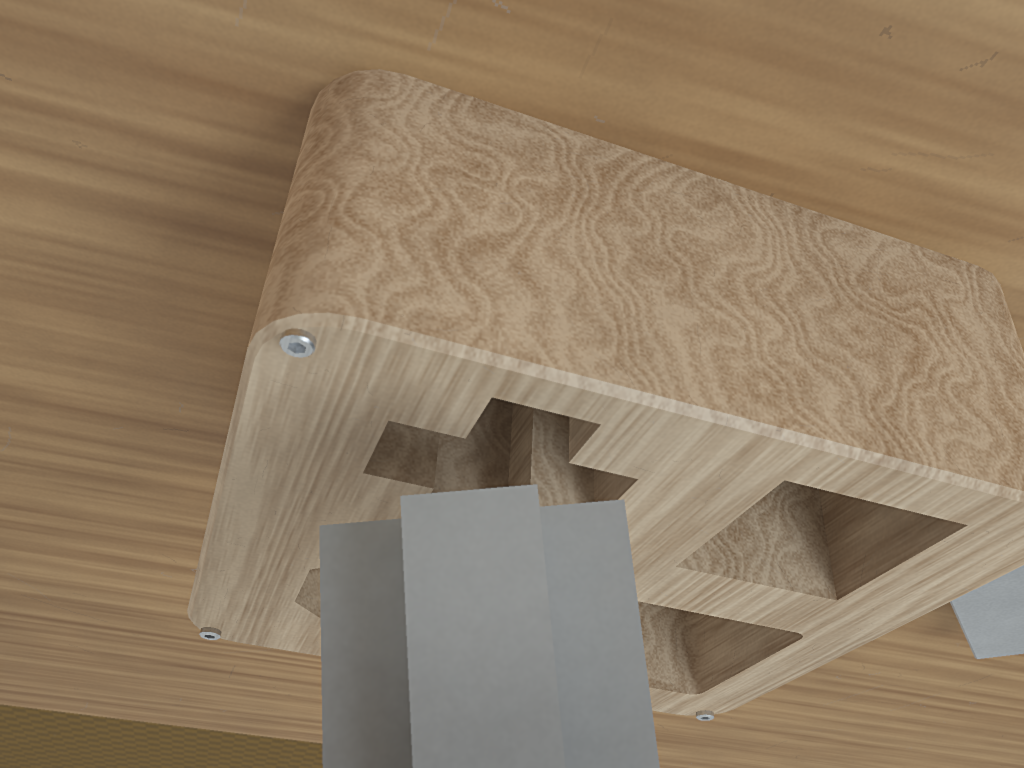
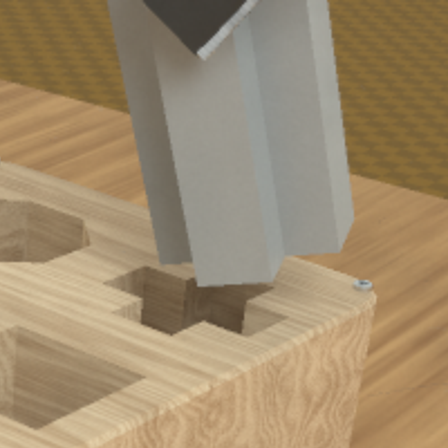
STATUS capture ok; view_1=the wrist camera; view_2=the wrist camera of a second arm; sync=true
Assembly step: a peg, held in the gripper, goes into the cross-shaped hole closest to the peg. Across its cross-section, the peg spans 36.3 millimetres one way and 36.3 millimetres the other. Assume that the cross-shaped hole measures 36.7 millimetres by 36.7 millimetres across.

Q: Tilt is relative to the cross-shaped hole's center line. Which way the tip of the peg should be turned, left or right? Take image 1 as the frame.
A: It should be turned to the right.
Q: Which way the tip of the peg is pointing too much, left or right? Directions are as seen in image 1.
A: It points too much to the left.
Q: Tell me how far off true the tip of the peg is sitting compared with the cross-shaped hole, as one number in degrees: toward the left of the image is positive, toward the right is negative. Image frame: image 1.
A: 8°
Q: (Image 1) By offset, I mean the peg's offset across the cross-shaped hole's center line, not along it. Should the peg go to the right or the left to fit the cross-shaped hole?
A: It should go to the right.
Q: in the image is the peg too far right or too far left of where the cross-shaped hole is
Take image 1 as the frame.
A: too far left
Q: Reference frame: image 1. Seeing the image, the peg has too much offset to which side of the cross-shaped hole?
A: The left
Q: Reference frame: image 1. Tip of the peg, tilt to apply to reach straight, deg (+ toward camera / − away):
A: -15°
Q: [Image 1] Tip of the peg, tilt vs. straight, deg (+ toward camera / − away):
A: 15°
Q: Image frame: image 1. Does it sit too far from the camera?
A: No.
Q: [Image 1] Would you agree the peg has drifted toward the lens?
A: Yes
